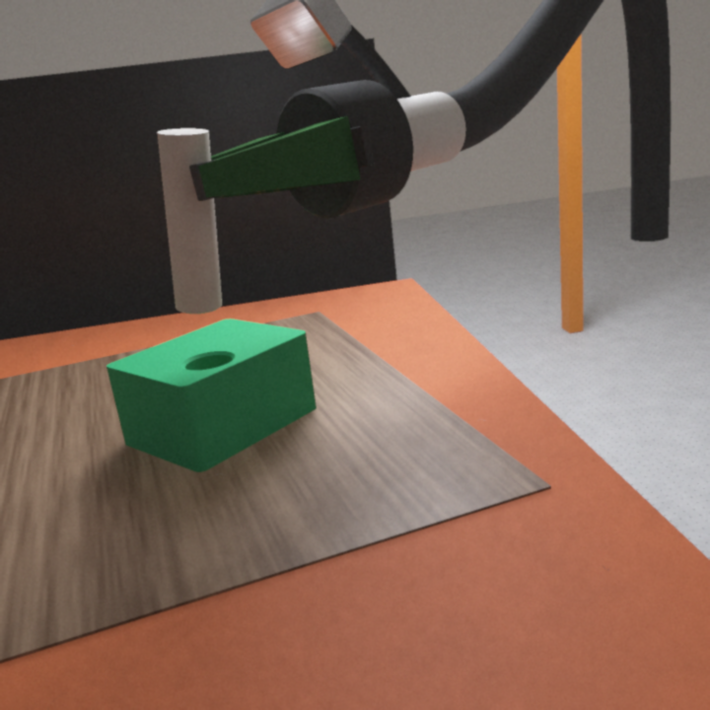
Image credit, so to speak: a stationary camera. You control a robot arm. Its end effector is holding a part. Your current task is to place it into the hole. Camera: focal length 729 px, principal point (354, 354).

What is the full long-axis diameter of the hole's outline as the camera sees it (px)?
48
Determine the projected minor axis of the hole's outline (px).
15
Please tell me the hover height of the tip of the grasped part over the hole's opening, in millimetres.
35
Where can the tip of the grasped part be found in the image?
(199, 306)
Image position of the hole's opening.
(208, 360)
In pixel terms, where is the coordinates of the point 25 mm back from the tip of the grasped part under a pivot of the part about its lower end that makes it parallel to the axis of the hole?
(191, 268)
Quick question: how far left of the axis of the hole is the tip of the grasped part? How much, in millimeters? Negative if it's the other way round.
-1
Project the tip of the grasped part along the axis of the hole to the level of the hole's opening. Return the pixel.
(209, 359)
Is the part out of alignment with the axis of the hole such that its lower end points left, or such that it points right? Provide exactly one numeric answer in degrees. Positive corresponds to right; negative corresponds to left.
-5
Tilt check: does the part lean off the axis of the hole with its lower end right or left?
left
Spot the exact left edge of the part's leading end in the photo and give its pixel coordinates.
(178, 308)
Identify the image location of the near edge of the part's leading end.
(200, 313)
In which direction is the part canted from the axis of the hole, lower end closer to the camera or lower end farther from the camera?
farther
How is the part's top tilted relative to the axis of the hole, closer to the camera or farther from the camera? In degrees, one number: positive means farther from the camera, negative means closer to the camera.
-5
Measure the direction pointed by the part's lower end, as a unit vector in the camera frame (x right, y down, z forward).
[0.00, 0.92, 0.40]
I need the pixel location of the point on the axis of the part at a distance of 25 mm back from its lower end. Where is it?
(195, 268)
